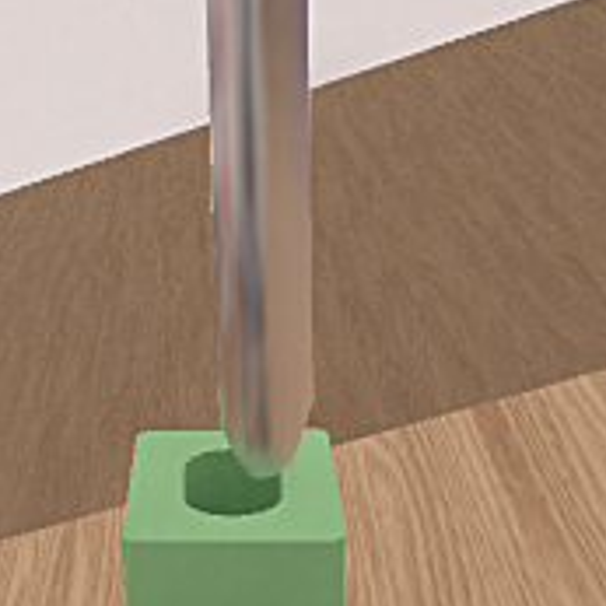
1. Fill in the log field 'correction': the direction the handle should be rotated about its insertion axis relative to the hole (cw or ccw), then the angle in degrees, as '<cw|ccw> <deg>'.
ccw 21.4

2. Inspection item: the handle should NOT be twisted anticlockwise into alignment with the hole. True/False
False

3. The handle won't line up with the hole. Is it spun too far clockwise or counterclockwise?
It's spun 21.4° too far clockwise.

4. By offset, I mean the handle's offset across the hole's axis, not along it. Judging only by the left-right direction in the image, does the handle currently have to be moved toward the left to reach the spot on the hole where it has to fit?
Yes

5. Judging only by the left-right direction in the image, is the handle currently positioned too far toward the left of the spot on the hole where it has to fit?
No

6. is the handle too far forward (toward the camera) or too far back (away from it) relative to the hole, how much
too far forward, 3 mm

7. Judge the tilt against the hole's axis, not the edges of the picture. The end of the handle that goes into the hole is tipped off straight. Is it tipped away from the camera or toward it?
toward
